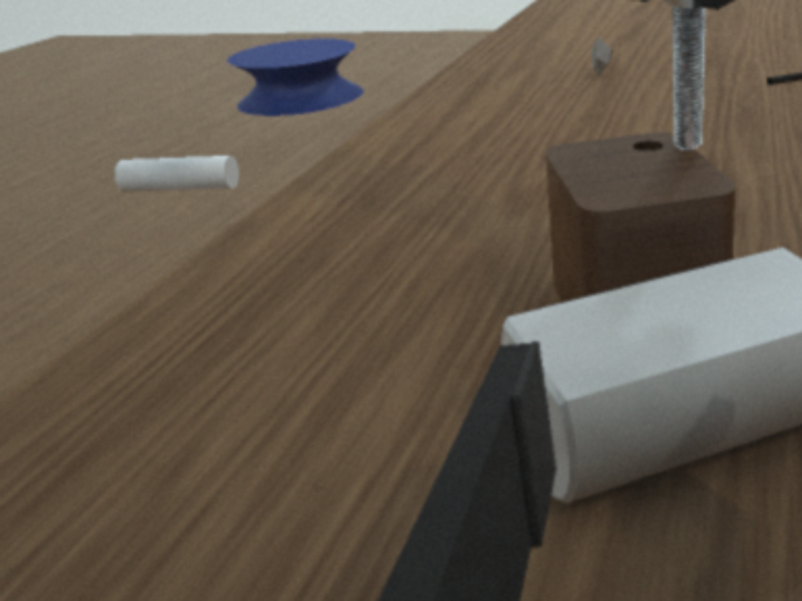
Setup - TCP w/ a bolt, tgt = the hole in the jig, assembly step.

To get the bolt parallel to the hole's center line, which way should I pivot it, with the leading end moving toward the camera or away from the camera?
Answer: toward
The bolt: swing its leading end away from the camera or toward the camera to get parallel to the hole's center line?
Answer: toward
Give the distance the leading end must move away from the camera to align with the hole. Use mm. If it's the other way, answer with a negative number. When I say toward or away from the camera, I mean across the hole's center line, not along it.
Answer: 1
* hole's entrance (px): (647, 145)
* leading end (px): (687, 142)
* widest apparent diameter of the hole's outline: 31 px
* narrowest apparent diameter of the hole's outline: 10 px
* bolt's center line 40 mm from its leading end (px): (688, 13)
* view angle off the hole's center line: 71°
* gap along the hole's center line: 1 mm
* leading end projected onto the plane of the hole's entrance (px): (687, 146)
